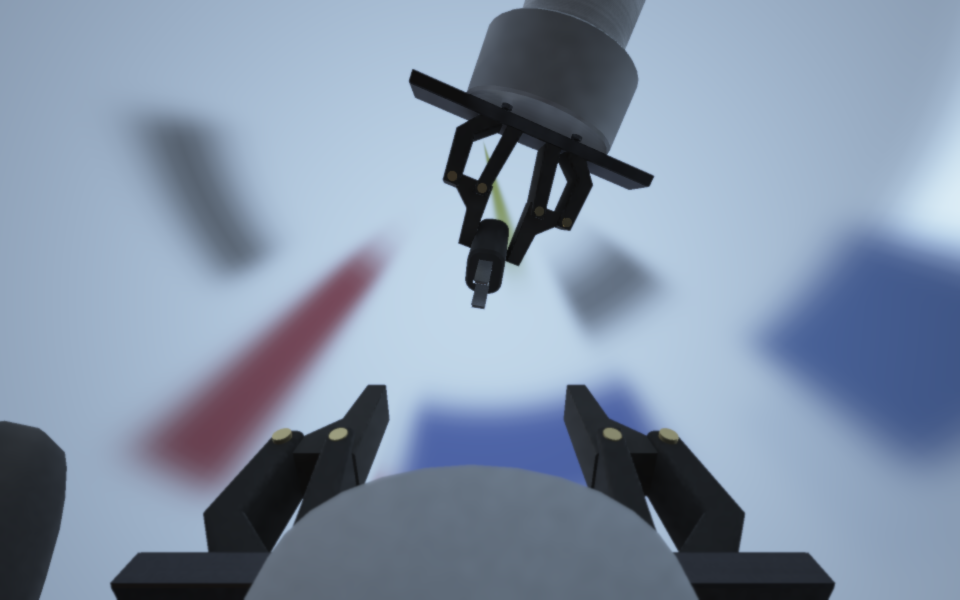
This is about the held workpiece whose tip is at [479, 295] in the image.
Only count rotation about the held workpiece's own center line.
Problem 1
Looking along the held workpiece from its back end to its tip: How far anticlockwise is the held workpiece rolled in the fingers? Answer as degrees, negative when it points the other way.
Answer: -14

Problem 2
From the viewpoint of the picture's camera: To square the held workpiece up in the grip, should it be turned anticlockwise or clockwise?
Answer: Clockwise
